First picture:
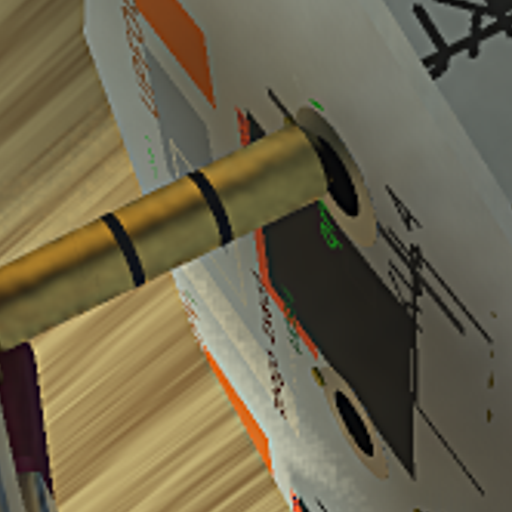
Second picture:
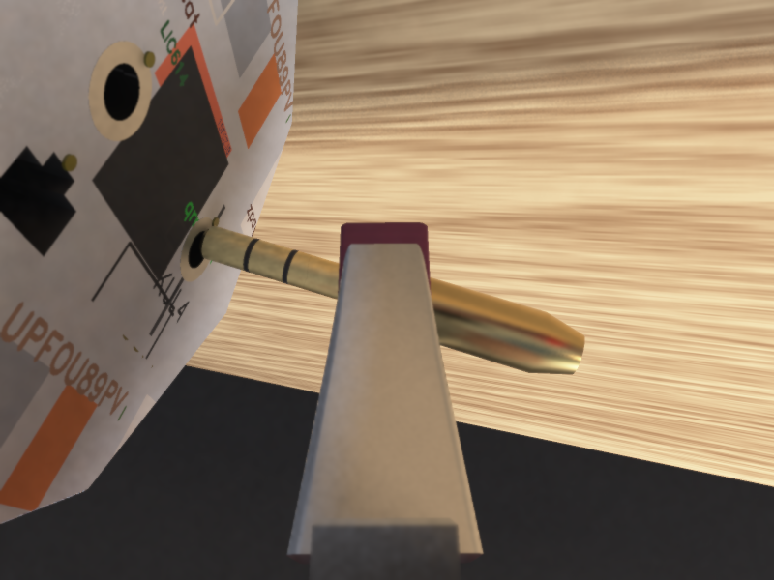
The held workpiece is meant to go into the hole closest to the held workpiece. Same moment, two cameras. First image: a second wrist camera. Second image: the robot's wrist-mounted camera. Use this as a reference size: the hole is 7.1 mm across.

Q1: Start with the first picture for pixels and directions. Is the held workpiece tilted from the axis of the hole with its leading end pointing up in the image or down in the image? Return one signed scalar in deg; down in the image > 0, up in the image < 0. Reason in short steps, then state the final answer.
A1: Leading end at (317, 155)
20 mm back along its center line: (87, 267)
If it were straight, that would be at (88, 270)
The difference has a component of 2.7 px up in the image
At about 12.47 px/mm, that's 2.7 / 12.47 = 0.2 mm
Its back end leans asin(0.2 / 20) = 1° that way, so its leading end points down in the image
Answer: 1
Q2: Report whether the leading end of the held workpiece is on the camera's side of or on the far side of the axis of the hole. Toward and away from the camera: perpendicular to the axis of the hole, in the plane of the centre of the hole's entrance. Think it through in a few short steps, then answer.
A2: The first picture: leading end at (317, 155), hole at (335, 176)
The second picture: leading end at (205, 241), hole at (198, 249)
Let g be the gap along the axis, d the offset away from the first picture's camera, and s the offset downward in the first picture
s ≈ -2.2 mm
In the first picture it looks 0.5 mm out along the axis: 0.96 g + 0.28 d = 0.5
In the second picture it looks -1.9 mm across the axis (down is positive): -0.88 d + 0.48 s = -1.9
Solving: g = 0.2 mm, d = 1.0 mm
Answer: Far side
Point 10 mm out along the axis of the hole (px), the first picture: (219, 234)
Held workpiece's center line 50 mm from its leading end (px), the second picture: (467, 321)
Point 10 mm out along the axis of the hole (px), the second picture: (249, 265)
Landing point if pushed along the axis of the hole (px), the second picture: (205, 240)
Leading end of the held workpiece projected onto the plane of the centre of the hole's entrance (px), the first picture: (319, 154)
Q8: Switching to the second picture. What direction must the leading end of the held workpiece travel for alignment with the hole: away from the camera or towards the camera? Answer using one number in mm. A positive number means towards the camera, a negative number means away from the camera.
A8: 1.4
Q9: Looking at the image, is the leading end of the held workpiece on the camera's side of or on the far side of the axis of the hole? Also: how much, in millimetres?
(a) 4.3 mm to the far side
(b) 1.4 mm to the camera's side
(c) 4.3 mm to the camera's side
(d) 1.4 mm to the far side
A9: d
